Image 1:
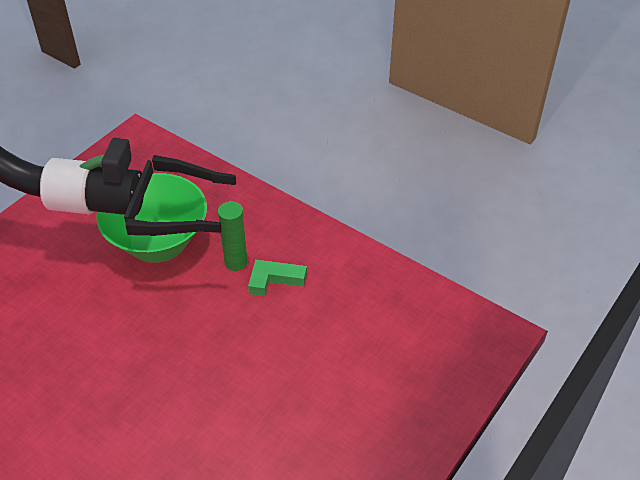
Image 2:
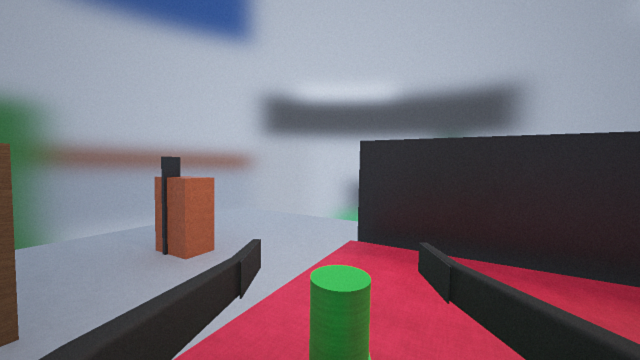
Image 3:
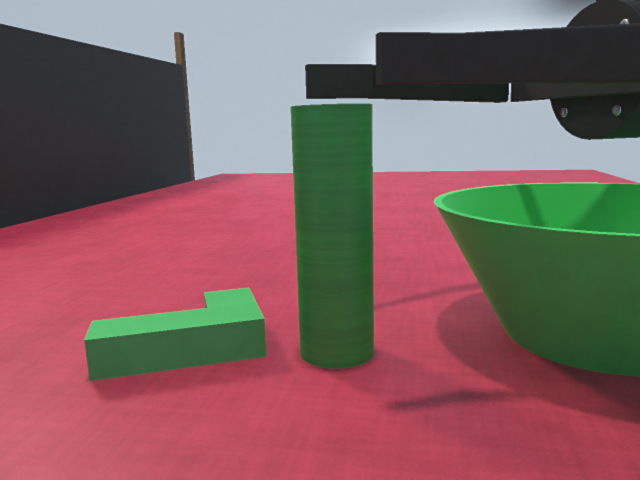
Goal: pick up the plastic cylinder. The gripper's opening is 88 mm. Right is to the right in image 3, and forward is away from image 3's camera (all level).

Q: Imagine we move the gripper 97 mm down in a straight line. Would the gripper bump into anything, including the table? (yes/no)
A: yes
